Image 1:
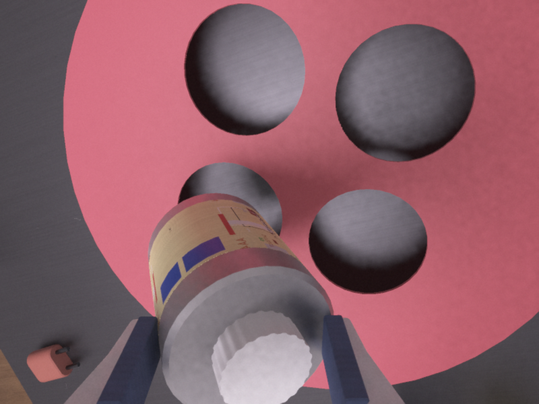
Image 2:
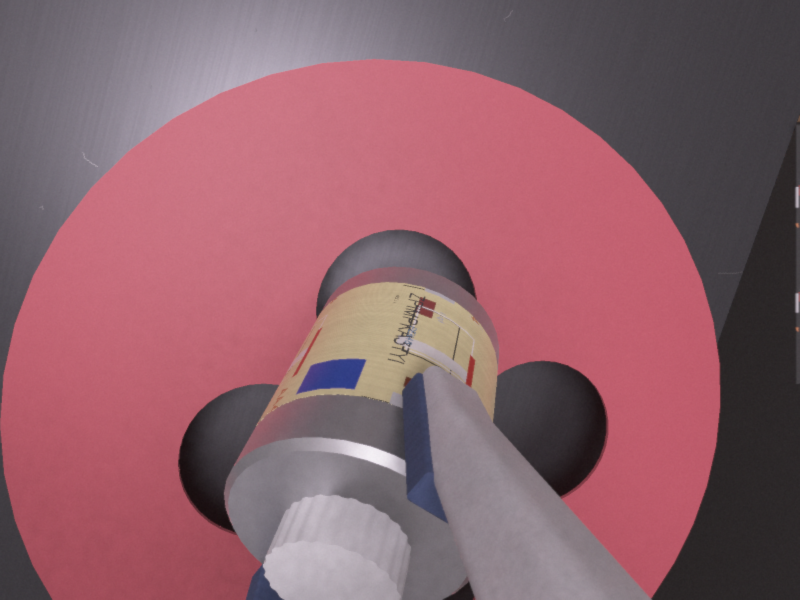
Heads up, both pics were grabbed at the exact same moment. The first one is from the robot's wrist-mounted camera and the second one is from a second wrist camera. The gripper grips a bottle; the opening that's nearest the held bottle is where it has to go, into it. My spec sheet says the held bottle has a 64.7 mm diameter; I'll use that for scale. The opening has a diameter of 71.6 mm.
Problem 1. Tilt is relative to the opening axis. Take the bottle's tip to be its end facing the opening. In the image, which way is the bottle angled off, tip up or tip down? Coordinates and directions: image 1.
Tip up

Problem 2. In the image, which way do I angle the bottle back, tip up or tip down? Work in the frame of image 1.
Tip down

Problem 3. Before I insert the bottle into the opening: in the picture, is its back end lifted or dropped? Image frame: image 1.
Dropped

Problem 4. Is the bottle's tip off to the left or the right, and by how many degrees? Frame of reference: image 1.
The left, 31.7°

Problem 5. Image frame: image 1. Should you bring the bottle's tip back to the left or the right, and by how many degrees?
The right, 31.7°

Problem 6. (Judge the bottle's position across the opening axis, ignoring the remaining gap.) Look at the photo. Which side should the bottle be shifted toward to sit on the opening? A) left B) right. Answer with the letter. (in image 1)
A

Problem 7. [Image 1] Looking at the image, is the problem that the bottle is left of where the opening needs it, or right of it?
It's right of it.
